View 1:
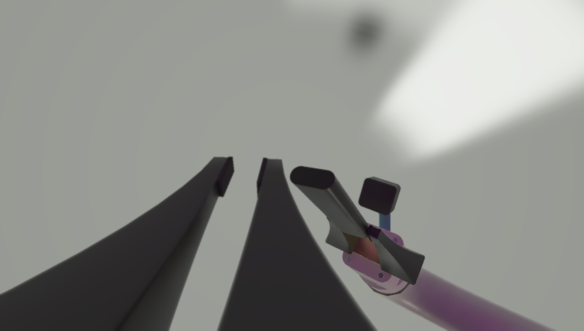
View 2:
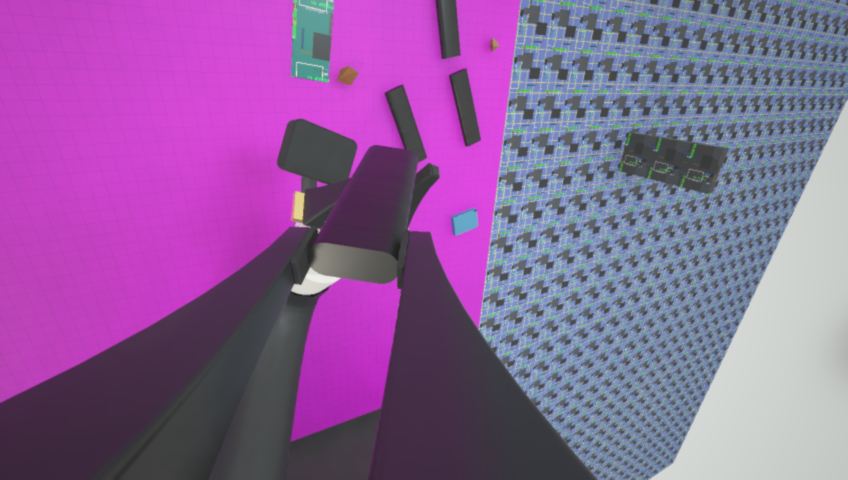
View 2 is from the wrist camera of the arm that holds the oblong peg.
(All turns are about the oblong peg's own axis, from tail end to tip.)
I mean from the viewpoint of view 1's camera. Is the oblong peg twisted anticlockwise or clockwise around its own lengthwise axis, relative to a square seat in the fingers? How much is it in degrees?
Anticlockwise, 7°

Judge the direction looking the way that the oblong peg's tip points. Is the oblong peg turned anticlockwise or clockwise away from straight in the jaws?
Clockwise

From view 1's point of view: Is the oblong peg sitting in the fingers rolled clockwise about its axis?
No

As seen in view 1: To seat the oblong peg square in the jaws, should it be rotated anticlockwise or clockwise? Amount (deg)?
Clockwise, 7°
